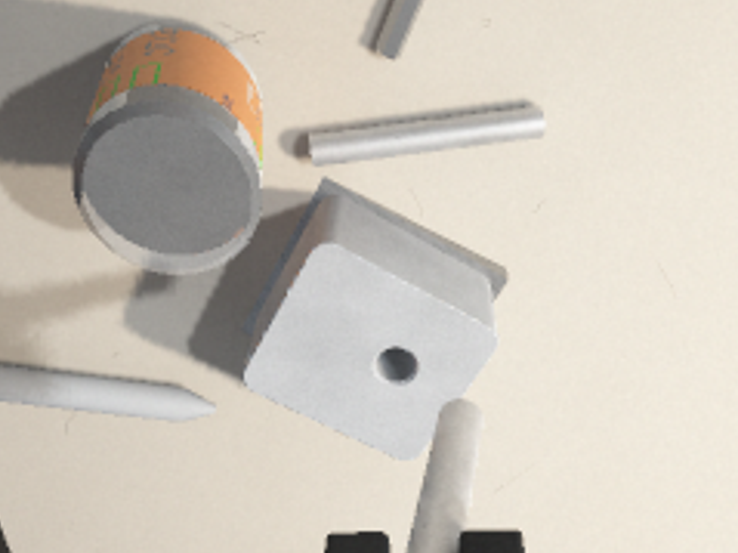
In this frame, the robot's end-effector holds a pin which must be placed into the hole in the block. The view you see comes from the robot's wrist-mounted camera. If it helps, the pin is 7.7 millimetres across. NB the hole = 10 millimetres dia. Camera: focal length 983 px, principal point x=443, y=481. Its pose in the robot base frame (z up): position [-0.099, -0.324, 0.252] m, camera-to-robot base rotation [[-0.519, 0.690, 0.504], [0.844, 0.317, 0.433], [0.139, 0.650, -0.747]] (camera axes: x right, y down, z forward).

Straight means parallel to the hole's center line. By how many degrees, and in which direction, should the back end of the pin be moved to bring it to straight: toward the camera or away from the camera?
5°, away from the camera
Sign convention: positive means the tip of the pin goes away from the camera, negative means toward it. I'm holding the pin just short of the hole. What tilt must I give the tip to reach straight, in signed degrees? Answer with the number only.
-5
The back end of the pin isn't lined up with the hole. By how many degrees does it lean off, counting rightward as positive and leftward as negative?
-8°
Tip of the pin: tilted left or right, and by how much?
Right by 8°
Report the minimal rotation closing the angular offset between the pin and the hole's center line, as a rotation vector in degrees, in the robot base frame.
[-9, 0, 0]
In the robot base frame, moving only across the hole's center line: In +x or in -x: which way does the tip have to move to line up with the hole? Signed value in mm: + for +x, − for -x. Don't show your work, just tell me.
38
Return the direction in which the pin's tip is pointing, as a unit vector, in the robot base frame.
[0.00, 0.29, -0.96]
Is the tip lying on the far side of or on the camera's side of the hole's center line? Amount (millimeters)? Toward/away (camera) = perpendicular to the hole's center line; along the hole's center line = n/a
camera's side, 36 mm
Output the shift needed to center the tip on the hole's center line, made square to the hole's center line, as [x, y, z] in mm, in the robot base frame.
[37.6, 7.4, 1.0]
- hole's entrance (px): x=395, y=366
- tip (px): x=460, y=419
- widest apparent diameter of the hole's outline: 39 px
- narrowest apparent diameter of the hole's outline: 34 px
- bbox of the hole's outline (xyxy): [375, 349, 414, 383]
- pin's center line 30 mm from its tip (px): x=441, y=518
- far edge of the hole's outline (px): x=395, y=383
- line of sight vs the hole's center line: 30°
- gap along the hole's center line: 79 mm
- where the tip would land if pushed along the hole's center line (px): x=446, y=232
